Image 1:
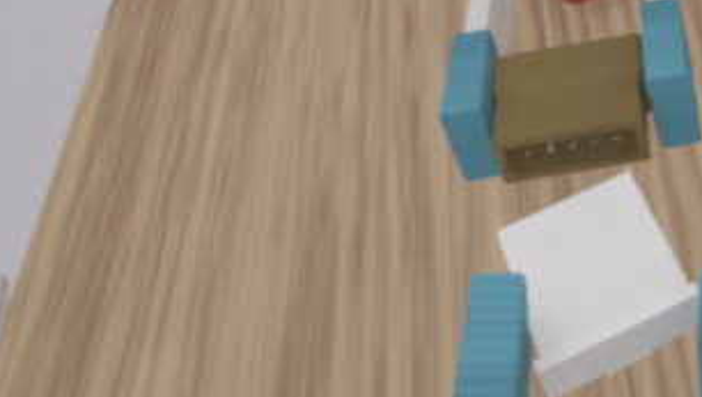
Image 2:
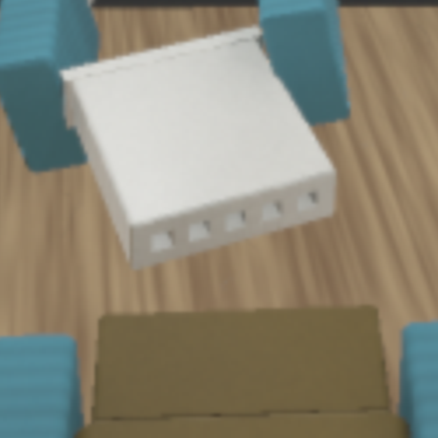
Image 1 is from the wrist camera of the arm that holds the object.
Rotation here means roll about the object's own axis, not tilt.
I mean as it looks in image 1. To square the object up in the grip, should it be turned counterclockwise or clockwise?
Clockwise

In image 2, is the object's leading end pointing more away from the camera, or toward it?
Toward

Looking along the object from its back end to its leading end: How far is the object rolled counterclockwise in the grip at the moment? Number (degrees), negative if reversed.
13

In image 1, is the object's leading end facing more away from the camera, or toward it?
Away
